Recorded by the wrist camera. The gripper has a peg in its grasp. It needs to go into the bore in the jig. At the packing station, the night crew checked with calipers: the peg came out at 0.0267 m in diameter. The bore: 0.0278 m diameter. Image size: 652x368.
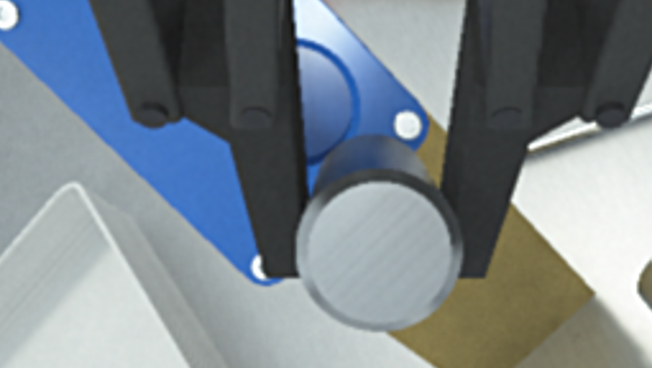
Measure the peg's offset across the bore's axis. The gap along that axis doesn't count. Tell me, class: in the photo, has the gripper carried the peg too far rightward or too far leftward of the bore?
It has carried it too far rightward.
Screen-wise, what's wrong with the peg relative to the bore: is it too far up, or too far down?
It's too far down on the screen.
